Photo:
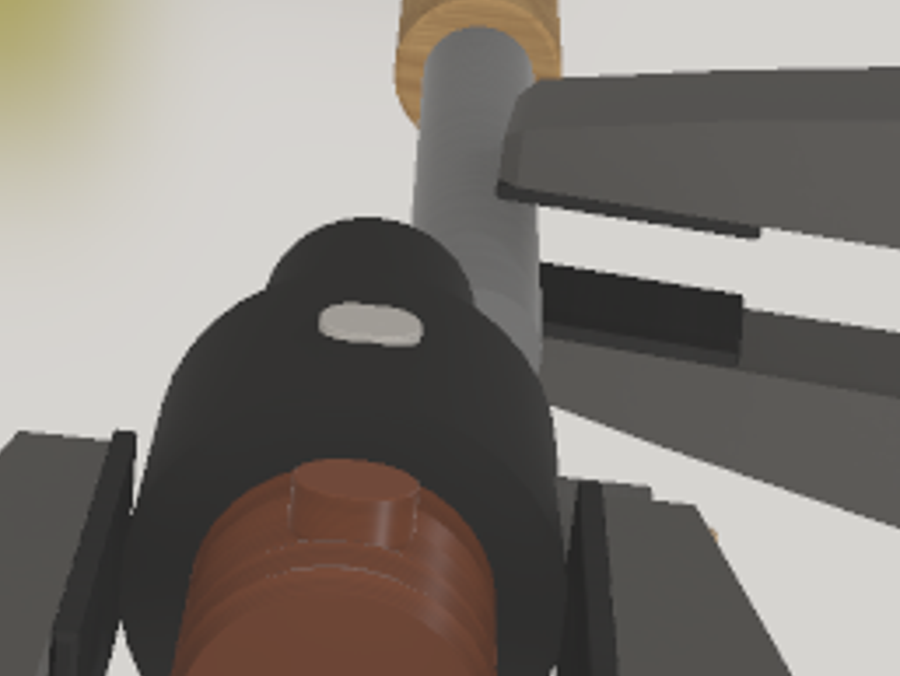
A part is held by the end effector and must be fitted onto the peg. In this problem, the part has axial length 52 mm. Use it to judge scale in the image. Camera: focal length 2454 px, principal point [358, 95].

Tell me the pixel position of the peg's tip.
[471, 351]

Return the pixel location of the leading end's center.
[368, 314]

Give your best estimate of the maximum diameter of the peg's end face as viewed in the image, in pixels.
141 px

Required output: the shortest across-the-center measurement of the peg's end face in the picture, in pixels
125 px

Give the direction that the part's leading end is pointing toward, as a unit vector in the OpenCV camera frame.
[0.04, -0.33, 0.94]

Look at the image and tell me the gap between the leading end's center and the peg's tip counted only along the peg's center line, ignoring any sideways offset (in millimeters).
9 mm

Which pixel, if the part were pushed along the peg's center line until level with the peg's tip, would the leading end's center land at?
[375, 258]

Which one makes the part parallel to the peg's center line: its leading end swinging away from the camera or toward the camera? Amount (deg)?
toward, 3°

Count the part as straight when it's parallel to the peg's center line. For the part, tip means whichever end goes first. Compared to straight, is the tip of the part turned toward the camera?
No

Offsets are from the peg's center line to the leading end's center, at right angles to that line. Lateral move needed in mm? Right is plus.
8 mm

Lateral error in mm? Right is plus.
-8 mm

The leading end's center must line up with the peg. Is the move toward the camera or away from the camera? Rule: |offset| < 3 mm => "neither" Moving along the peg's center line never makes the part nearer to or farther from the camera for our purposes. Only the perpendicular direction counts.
away

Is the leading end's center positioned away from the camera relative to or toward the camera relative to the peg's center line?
toward

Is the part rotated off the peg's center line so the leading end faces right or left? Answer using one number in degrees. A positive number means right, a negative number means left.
-1

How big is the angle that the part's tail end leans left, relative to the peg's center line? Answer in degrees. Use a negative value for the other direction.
-1
